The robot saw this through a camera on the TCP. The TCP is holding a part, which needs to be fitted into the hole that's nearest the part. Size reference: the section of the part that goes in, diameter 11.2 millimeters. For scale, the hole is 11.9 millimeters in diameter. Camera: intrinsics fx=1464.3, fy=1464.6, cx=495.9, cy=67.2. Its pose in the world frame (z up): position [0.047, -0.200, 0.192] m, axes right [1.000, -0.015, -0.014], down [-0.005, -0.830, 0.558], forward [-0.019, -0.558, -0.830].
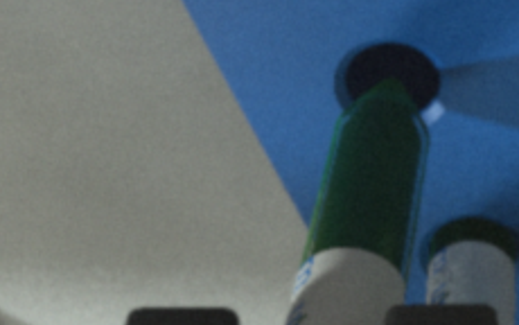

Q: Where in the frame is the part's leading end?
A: [392, 87]
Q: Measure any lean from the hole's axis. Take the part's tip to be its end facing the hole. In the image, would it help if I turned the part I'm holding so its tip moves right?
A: No
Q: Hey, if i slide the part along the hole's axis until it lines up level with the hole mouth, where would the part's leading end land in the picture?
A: [392, 86]
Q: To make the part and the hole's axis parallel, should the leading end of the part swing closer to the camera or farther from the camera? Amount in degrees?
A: Farther, 0.7 degrees
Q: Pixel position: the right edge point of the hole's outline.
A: [440, 92]
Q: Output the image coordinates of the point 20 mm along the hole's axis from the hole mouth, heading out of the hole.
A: [379, 189]
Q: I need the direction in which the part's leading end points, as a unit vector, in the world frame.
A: [0.04, 0.00, -1.00]
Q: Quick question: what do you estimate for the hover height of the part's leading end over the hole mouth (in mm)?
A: 0.2 mm
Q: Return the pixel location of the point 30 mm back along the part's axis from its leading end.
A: [358, 250]
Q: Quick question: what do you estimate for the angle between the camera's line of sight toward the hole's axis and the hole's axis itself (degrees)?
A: 35.0 degrees
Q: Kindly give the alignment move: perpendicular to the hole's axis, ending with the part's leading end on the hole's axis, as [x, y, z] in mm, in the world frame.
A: [0.0, -0.1, 0.0]
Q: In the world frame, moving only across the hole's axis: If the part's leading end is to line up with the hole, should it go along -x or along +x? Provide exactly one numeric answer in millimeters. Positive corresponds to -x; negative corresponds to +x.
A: 0.0
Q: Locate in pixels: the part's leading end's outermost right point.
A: [403, 89]
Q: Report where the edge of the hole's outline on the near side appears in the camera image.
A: [397, 46]
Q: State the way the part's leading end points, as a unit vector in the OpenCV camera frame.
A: [0.06, -0.56, 0.83]
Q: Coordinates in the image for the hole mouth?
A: [392, 86]
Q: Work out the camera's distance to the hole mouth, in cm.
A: 17.9 cm
